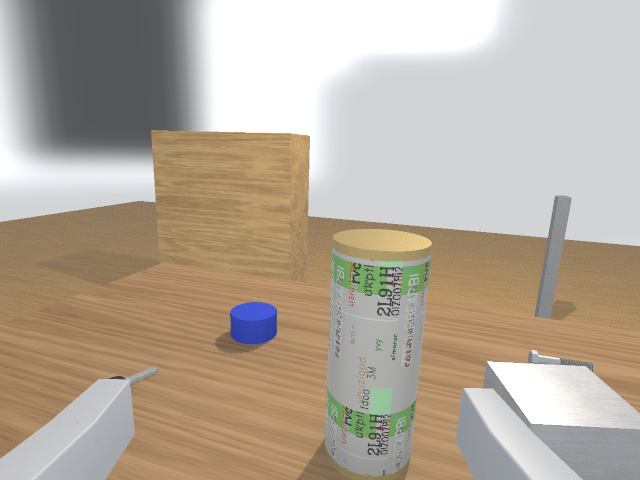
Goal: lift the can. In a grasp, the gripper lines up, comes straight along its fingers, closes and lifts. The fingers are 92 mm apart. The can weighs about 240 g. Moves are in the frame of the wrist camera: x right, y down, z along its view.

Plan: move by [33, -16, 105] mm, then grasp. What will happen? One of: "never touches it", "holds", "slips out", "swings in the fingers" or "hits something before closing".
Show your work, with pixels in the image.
Open fingertips: [284, 297] and [450, 301]
Their height above the table: 100 mm
Way in: clear.
The fingers overlap it by 23 mm from their tips.
Width at the pads: 52 mm
Once gripped, the pads press on it about 10° from head-on.
Weight: about 240 g
Center of mass: [373, 350]
The pads can hold that.
Answer: holds

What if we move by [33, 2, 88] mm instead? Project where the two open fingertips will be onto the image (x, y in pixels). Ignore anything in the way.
[281, 336] and [462, 340]

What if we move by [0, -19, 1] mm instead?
[132, 337] and [456, 346]

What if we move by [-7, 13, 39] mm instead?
[165, 396] and [405, 402]
